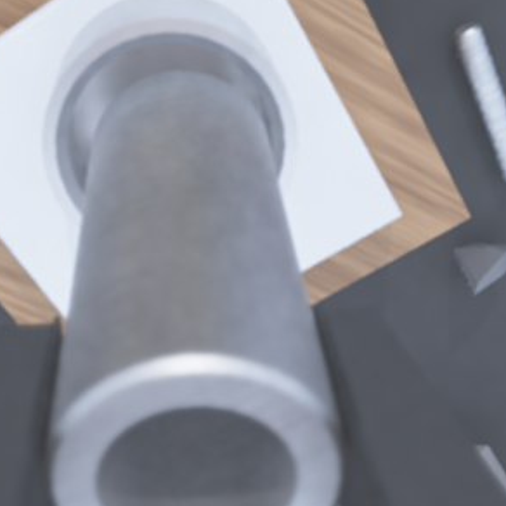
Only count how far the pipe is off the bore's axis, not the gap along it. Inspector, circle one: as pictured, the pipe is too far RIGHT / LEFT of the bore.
Right
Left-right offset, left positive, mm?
-1.5 mm
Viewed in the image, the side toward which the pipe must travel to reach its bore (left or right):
Left
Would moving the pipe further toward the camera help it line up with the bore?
Yes
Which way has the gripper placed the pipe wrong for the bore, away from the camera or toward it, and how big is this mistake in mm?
Away from the camera, 1.0 mm.
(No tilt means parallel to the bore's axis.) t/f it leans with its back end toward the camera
false
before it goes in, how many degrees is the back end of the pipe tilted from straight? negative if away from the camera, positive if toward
-5°
